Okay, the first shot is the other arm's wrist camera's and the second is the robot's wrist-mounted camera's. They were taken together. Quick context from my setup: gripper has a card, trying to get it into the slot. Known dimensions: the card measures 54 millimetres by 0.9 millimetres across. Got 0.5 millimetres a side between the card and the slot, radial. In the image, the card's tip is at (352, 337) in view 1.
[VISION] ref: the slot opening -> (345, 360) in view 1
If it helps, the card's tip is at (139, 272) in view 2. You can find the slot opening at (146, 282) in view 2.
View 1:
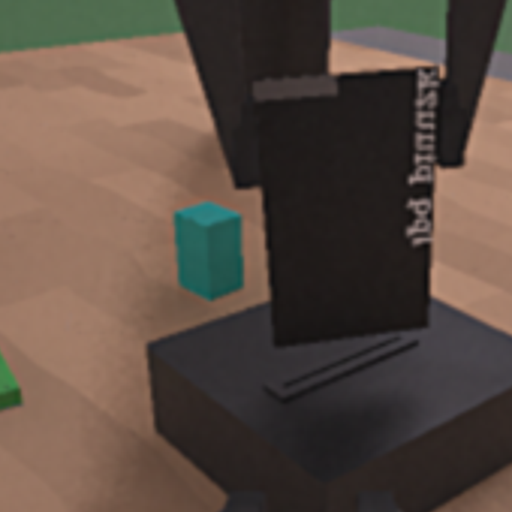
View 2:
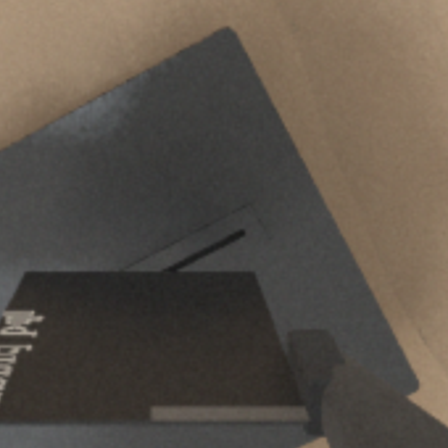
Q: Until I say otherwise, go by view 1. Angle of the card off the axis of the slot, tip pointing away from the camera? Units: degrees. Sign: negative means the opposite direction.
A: 1
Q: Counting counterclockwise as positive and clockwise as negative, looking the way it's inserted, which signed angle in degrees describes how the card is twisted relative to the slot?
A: -29°
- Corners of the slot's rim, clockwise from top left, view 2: (51, 327), (241, 229), (245, 236), (54, 333)
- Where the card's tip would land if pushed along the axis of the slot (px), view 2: (143, 260)
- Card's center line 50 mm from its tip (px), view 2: (134, 343)
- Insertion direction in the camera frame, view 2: [0.06, -0.20, 0.98]
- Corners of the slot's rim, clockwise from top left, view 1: (282, 384), (397, 336), (401, 338), (286, 387)
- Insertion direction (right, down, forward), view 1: [-0.03, 0.84, 0.55]
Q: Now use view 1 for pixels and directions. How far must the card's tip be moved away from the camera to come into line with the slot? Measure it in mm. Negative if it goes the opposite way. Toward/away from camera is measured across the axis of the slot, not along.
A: 5.4
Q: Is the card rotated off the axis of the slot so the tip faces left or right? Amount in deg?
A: Right, 3°
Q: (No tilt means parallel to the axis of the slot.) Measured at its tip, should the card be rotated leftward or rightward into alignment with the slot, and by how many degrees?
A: Leftward, 3°
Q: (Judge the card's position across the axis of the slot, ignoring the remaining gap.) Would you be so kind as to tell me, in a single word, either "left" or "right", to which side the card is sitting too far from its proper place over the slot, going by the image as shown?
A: right
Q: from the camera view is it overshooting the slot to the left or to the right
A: to the right
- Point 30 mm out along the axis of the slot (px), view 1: (348, 283)
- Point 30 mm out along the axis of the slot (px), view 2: (137, 319)
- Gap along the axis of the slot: 12.3 mm
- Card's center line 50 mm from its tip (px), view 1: (349, 195)
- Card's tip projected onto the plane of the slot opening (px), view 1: (350, 368)
